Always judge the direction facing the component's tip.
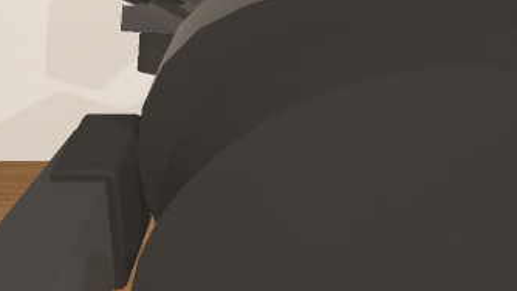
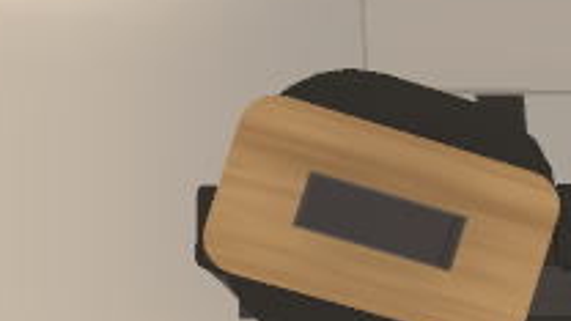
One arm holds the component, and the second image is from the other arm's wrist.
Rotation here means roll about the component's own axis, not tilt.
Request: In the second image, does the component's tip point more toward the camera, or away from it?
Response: Toward

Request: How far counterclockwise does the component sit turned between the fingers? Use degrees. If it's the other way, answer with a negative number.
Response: -18
